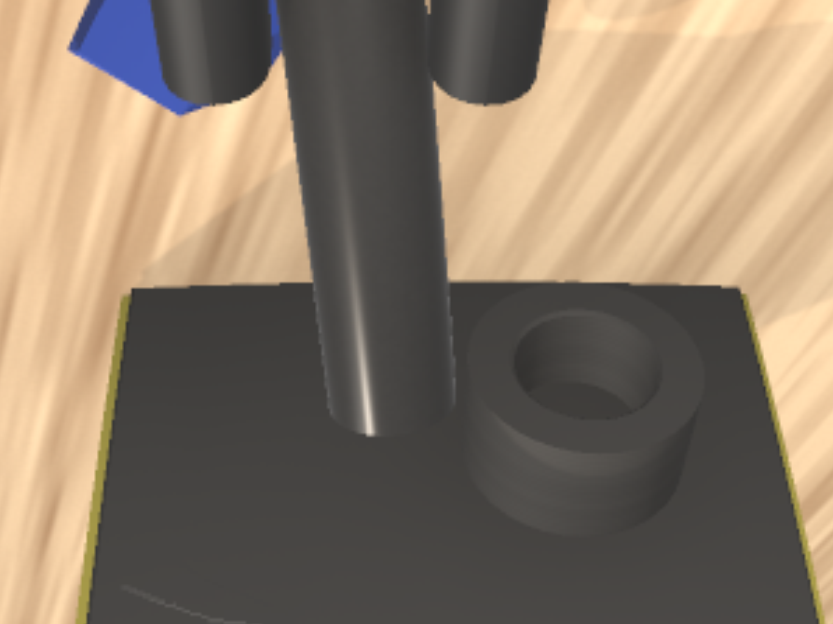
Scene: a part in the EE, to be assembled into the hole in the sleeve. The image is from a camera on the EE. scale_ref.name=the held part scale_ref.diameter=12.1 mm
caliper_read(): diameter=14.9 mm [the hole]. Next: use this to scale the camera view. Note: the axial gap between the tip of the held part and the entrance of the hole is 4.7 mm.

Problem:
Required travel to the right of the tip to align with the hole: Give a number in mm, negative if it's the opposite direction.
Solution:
18.7

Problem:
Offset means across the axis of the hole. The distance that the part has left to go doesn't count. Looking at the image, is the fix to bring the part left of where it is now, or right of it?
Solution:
The fix is to bring it right.

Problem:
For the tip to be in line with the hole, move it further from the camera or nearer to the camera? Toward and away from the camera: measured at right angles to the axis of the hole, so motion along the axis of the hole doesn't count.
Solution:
Further

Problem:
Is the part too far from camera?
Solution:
No

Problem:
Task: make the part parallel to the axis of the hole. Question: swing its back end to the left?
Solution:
No

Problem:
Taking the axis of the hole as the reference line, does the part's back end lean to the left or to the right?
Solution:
Left

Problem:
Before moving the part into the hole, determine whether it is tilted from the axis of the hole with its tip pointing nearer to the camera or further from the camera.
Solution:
Nearer
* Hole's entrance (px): [586, 362]
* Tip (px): [392, 400]
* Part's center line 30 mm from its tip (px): [362, 102]
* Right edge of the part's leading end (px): [455, 400]
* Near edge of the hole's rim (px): [585, 416]
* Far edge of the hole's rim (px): [588, 313]
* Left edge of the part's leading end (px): [329, 401]
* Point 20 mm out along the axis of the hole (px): [609, 213]
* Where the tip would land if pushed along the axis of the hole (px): [392, 432]
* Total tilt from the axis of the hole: 16°
